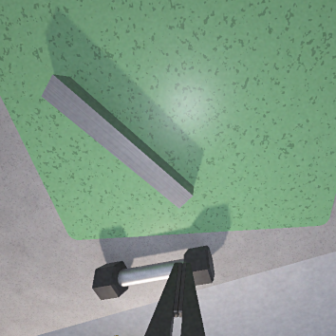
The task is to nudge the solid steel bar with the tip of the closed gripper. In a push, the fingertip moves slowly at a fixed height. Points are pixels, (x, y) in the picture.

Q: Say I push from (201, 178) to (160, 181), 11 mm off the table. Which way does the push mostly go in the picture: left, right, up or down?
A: left

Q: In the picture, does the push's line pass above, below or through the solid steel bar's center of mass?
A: Below it

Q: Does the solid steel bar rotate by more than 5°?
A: Yes.
